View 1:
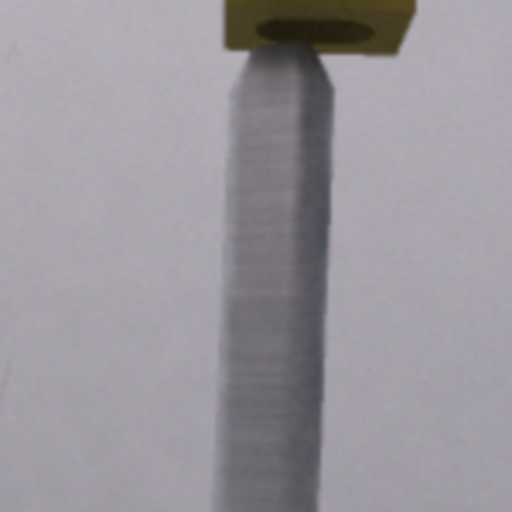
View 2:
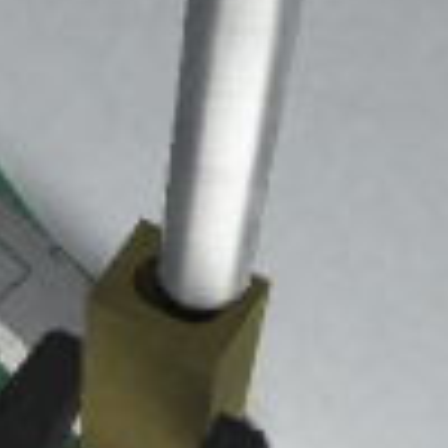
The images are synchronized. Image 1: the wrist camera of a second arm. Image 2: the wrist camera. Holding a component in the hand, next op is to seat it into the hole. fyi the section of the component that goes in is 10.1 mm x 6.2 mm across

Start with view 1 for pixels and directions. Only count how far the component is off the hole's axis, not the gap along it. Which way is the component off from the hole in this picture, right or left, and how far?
Left, 2.9 mm
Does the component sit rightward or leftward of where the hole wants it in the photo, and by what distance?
Leftward, 2.9 mm
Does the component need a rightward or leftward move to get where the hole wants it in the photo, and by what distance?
Rightward, 2.9 mm
